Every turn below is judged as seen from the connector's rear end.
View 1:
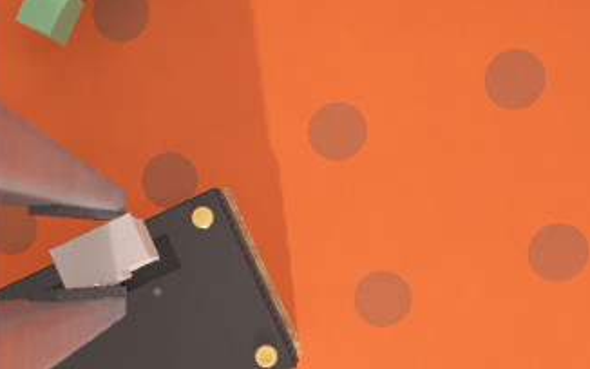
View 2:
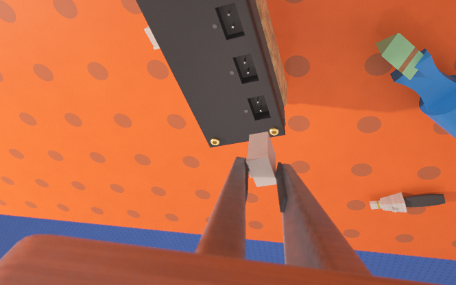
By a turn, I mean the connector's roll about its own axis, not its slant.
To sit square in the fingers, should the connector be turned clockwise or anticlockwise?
clockwise
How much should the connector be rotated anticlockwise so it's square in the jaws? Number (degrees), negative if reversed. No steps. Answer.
-25
